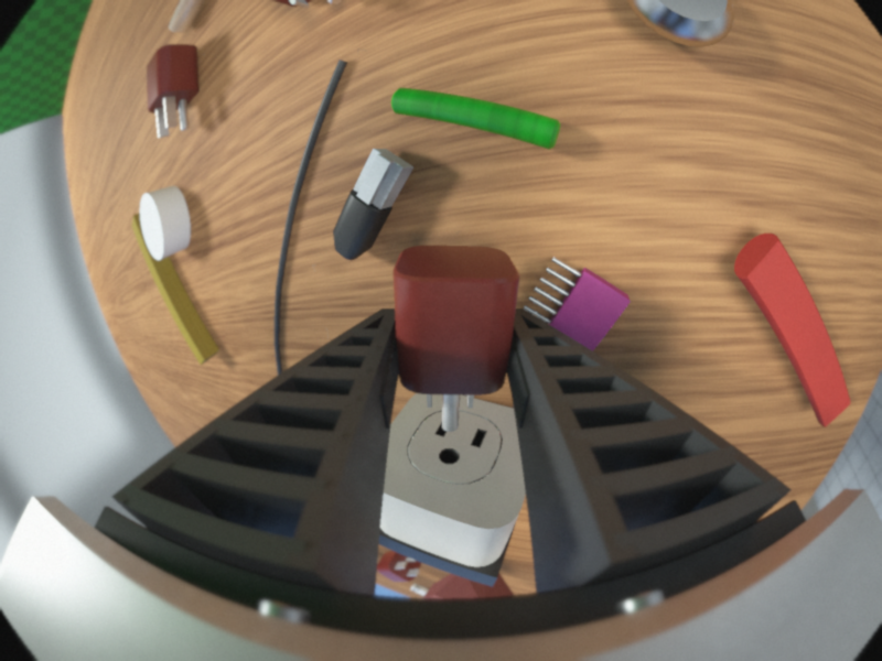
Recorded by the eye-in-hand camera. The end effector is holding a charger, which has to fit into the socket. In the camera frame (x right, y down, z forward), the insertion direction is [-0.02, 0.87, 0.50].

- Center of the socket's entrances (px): [455, 443]
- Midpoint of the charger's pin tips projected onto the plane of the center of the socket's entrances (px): [448, 439]
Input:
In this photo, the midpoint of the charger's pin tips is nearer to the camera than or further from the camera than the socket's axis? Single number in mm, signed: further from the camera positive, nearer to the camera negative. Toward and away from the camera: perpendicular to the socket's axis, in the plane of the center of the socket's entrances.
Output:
1.7
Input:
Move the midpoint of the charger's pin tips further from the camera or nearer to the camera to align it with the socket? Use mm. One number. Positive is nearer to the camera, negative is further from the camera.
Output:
1.7
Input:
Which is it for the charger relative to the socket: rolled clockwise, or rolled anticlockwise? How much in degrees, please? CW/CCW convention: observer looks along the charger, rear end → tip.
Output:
Anticlockwise, 22 degrees
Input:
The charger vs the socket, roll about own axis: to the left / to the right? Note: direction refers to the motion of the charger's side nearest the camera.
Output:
Right
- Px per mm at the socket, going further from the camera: 2.3
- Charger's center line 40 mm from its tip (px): [454, 291]
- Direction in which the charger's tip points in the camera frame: [-0.02, 0.87, 0.50]
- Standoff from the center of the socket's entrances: 12.4 mm
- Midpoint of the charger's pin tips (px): [449, 413]
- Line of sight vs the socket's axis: 40 degrees
